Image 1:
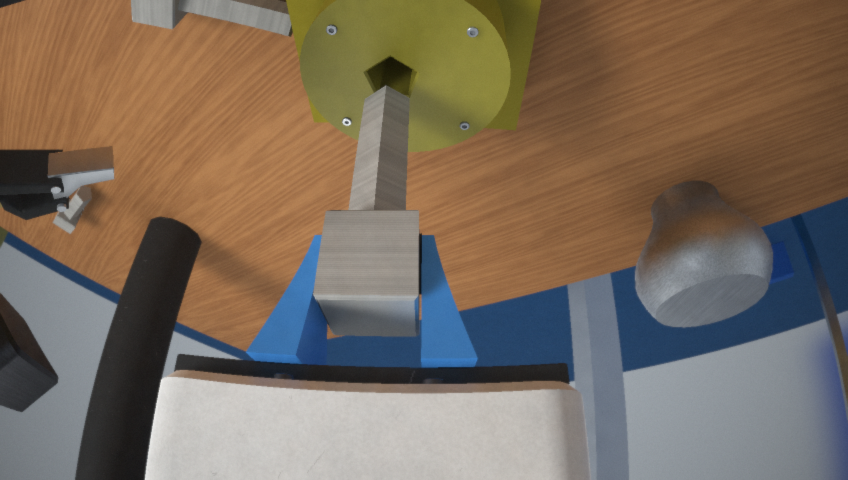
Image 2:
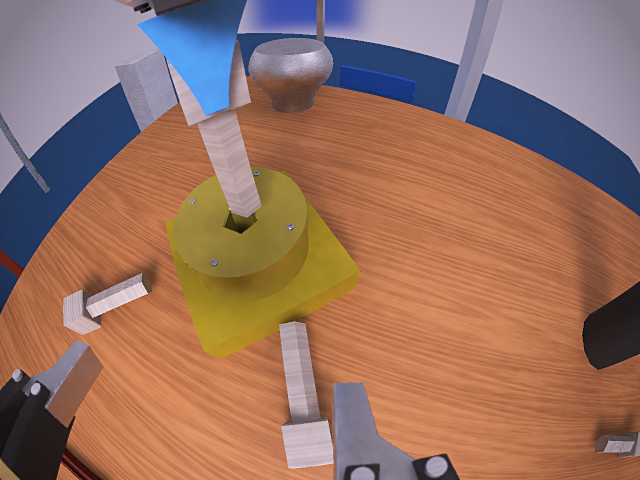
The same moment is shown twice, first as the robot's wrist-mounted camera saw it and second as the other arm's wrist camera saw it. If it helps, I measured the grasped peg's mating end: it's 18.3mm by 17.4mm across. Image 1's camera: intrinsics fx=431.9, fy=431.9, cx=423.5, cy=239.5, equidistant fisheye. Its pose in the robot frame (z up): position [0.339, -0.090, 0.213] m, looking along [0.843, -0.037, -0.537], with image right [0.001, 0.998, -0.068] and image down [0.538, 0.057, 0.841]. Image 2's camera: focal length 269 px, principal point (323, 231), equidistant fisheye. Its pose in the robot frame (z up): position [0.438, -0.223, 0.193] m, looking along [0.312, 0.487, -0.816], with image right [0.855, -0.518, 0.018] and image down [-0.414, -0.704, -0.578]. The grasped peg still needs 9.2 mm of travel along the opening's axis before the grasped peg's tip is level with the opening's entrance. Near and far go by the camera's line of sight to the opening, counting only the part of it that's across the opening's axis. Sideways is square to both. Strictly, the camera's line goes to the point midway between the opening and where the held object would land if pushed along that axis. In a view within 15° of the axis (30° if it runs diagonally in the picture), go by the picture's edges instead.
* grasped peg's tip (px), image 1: (387, 104)
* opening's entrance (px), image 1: (391, 79)
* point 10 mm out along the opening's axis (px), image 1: (388, 94)
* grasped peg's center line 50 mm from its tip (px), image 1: (379, 197)
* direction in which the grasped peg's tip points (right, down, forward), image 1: [0.00, -0.83, 0.56]
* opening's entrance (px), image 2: (240, 218)
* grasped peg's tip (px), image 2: (246, 205)
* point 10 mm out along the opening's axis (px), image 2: (236, 207)
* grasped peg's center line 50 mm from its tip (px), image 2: (222, 133)
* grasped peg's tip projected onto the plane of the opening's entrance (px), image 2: (249, 215)
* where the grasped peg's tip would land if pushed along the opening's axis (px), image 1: (390, 90)
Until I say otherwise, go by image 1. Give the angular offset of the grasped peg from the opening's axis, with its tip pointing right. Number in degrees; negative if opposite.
-3
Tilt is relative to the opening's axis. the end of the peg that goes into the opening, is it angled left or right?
left
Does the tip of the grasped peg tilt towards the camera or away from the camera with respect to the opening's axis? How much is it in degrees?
away, 2 degrees
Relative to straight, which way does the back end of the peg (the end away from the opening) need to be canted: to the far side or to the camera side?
Far side
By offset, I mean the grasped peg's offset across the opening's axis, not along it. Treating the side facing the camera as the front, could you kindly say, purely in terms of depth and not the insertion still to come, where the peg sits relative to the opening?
Behind it
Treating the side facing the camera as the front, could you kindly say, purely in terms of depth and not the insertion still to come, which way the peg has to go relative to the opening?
Toward the front
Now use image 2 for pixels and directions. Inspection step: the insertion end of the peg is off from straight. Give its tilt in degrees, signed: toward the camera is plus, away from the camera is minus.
4°
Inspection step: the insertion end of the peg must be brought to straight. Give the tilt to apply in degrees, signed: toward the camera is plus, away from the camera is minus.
-4°
